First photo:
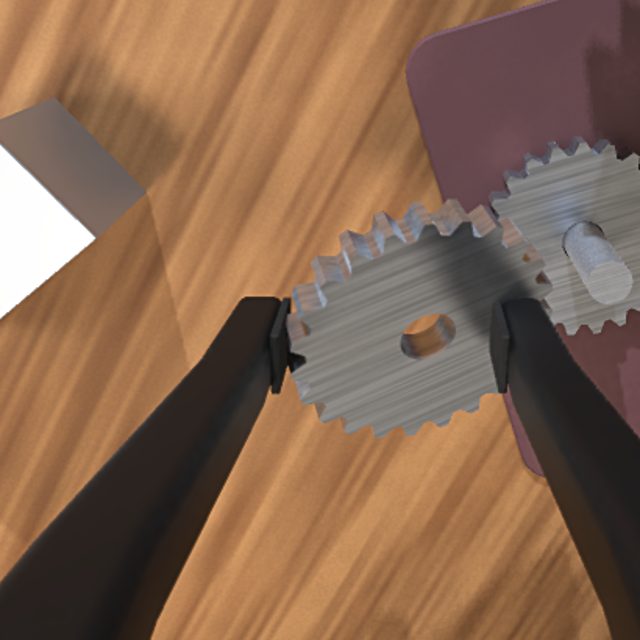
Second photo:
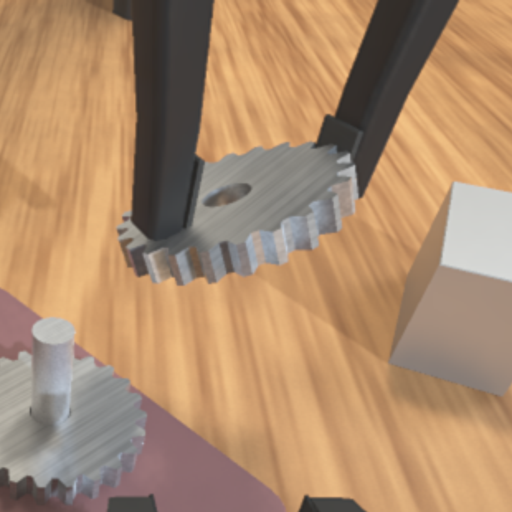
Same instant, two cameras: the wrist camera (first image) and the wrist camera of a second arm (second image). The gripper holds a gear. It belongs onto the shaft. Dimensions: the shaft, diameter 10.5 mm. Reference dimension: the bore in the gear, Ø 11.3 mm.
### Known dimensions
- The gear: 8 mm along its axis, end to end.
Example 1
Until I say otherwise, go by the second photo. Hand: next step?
Tilt the gear's back end 23.7° right and 4.6° to the near side, pivoting on its leading end. Move the gear 39 mm left and 22 mm to the near side. Then guide it straight on.
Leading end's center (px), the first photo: (416, 311)
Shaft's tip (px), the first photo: (610, 282)
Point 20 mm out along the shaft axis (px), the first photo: (633, 319)
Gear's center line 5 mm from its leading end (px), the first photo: (424, 328)
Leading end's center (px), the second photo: (233, 224)
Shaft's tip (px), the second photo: (53, 330)
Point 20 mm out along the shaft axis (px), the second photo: (56, 260)
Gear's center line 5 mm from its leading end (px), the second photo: (228, 205)
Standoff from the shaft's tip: 21 mm
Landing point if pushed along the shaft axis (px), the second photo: (214, 297)
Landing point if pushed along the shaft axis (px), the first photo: (414, 273)
